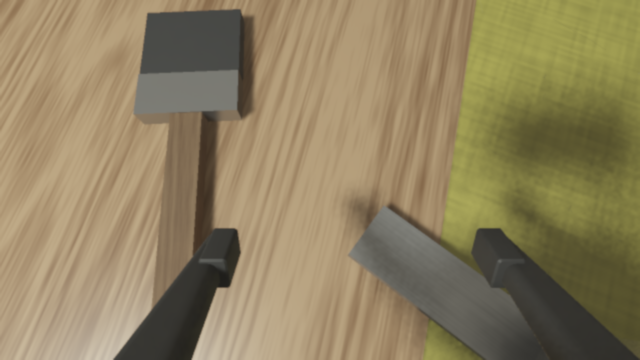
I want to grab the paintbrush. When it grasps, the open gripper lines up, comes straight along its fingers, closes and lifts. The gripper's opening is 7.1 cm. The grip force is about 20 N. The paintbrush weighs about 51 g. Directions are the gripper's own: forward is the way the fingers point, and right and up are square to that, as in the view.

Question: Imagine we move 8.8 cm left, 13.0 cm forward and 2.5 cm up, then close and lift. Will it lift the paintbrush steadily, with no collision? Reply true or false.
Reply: true
